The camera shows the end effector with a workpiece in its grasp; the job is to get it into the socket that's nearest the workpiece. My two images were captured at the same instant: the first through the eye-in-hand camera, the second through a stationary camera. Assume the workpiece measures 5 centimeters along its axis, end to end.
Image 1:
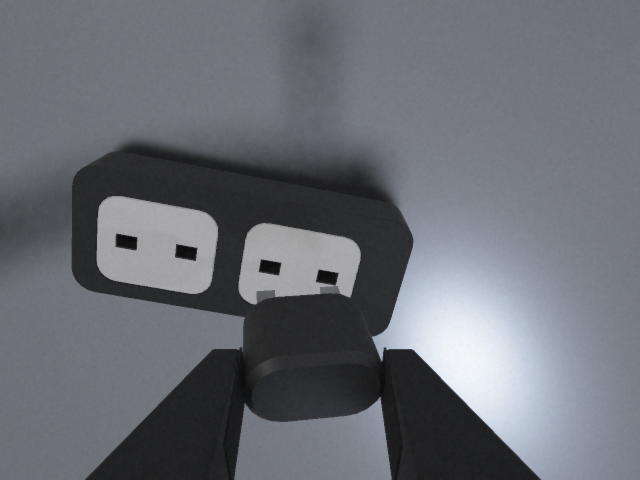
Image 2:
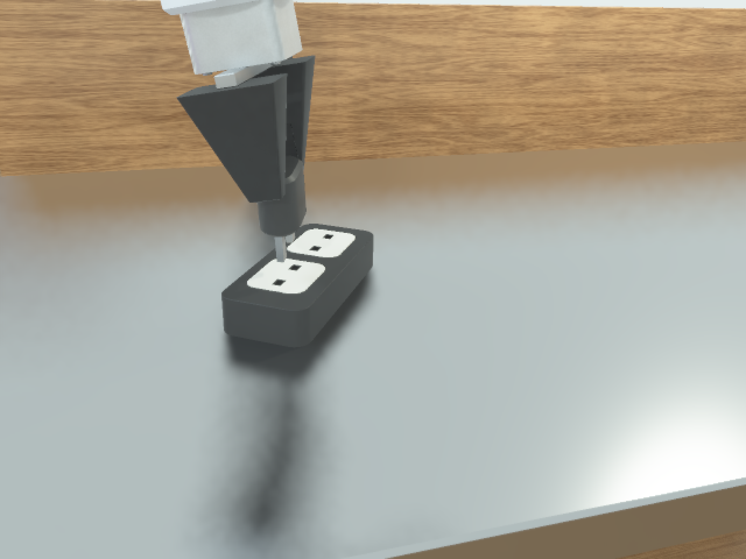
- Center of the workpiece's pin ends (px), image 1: (297, 292)
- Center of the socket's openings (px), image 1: (298, 272)
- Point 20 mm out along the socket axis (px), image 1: (297, 299)
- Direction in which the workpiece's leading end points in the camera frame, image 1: [-0.13, -0.40, 0.91]
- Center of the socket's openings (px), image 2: (287, 274)
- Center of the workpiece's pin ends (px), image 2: (286, 249)
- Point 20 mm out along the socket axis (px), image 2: (286, 242)
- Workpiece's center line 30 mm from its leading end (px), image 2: (282, 201)
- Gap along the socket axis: 15.3 mm
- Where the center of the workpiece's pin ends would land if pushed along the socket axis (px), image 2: (287, 274)
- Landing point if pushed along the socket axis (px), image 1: (298, 272)

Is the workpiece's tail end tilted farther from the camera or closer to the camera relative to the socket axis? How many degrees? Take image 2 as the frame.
Closer, 7°

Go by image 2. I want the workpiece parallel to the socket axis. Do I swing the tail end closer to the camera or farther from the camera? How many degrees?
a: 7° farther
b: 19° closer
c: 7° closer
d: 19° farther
a

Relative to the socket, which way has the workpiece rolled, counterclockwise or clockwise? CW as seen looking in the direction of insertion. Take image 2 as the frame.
Counterclockwise

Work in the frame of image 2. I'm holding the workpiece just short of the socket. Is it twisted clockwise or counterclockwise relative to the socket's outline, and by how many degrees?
Counterclockwise, 11 degrees.

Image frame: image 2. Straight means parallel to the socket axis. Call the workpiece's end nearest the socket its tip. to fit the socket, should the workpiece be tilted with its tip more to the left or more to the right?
left

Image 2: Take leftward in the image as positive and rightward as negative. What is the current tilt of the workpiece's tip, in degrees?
-3°
